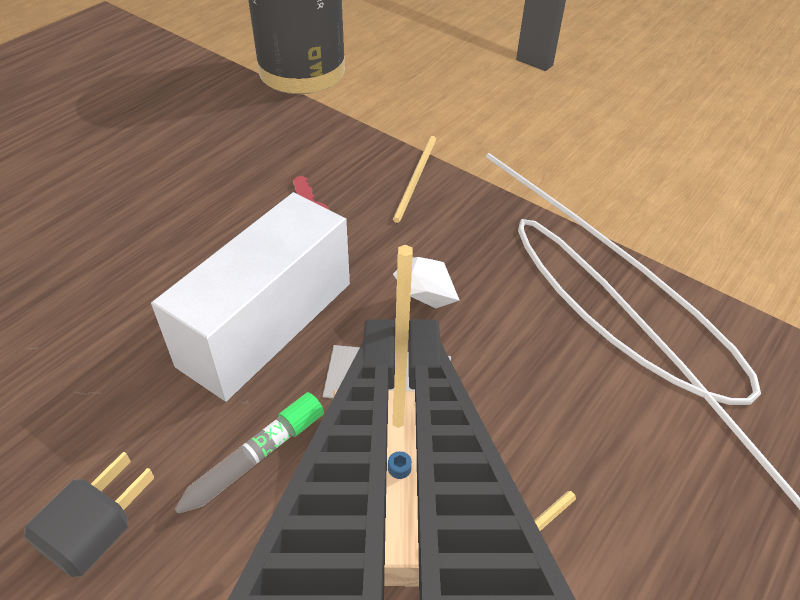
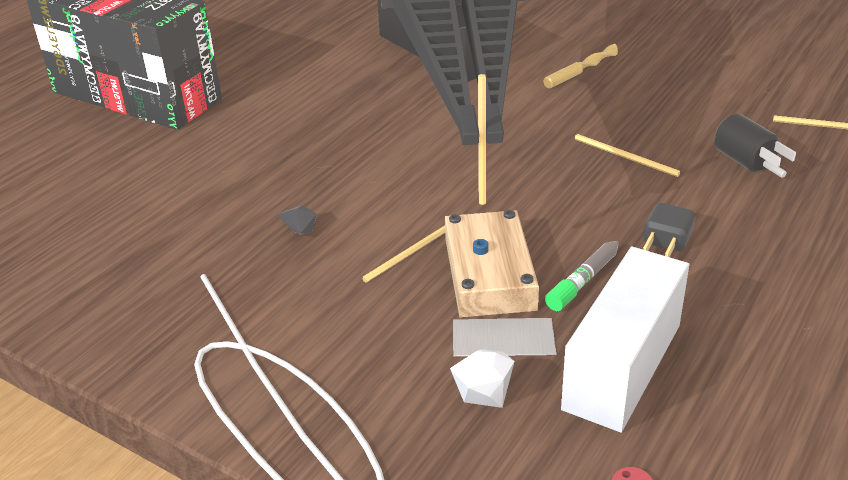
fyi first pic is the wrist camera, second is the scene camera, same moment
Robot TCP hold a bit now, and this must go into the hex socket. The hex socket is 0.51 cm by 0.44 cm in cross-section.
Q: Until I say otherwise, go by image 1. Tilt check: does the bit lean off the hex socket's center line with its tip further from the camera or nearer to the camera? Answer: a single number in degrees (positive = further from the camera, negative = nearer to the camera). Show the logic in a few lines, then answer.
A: If it were straight, the bit would be seen about 32° from end-on
It's seen about 34° from end-on
Its tail end leans 34 - 32 = 2° further from the camera, so its tip points nearer to the camera
Final answer: -2
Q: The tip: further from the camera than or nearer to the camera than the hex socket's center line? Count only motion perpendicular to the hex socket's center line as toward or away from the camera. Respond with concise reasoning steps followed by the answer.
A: Image 1: tip at (398,423), hex socket at (399,461)
Image 2: tip at (482,202), hex socket at (480,243)
Let g be the gap along the axis, d the offset away from image 1's camera, and s the offset to the right in image 1
s ≈ -1.0 mm
In image 1 it looks 12.4 mm out along the axis: 0.49 g + 0.87 d = 12.4
In image 2 it looks 21.9 mm out along the axis: 0.8 g - 0.6 d - 0.07 s = 21.9
Solving: g = 26.7 mm, d = -0.8 mm
Final answer: Nearer
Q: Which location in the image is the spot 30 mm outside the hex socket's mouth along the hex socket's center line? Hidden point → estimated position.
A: (401,416)
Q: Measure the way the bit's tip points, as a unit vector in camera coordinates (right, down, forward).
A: [-0.03, 0.69, 0.73]
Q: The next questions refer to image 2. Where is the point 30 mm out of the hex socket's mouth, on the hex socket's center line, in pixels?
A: (480,199)
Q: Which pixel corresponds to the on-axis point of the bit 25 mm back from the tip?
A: (482,164)
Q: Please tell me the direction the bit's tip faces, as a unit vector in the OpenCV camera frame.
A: [0.04, 0.78, 0.62]
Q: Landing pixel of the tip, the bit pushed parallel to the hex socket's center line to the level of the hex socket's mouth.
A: (482,242)
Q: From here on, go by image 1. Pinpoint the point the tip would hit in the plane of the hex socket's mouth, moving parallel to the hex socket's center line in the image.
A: (397,463)
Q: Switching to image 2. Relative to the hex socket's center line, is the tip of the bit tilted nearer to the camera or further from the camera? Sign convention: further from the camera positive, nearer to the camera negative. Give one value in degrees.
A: +1
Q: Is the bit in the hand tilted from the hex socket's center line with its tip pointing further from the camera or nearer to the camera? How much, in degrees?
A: 1° further
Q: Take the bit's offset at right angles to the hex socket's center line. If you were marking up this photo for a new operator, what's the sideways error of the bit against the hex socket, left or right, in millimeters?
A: Right, 0.9 mm
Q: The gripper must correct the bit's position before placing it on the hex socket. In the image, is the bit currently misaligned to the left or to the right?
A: To the right
